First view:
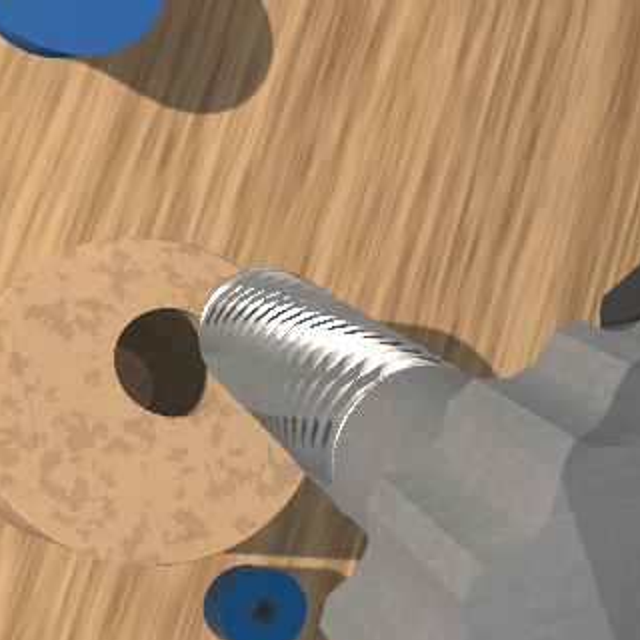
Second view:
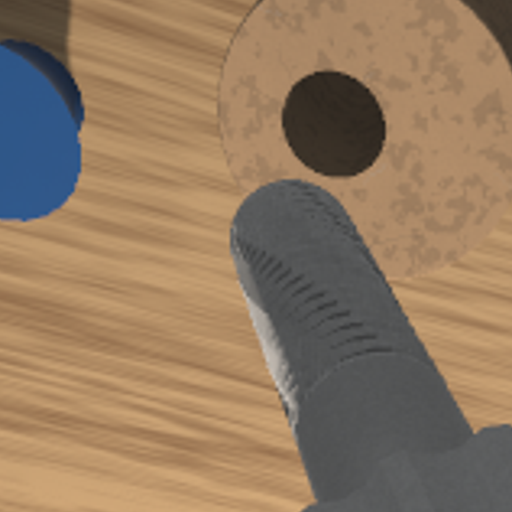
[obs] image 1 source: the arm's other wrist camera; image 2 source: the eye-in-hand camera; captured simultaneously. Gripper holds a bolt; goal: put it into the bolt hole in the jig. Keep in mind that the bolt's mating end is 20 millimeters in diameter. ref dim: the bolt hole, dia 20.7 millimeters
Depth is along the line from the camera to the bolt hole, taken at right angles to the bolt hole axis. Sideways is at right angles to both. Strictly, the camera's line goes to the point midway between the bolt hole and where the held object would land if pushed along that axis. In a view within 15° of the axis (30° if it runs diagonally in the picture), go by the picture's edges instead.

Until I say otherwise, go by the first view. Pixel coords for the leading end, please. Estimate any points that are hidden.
(266,332)

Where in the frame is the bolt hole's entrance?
(173,362)

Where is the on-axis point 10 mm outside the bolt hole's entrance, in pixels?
(187,358)

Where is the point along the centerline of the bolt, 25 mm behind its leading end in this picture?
(324,378)

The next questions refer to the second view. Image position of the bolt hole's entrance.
(334,126)

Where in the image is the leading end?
(291,239)

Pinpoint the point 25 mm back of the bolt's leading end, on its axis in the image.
(324,311)

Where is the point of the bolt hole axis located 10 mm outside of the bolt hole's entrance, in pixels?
(327,143)

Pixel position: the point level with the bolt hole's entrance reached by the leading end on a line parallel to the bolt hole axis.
(335,125)

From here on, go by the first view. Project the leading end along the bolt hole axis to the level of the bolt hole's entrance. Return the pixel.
(175,364)

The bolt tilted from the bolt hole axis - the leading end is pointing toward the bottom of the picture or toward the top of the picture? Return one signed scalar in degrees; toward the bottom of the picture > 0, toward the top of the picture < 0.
-20

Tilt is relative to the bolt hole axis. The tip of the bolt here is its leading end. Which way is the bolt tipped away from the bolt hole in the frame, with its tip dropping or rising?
rising

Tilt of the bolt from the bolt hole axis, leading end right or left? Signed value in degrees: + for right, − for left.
+1
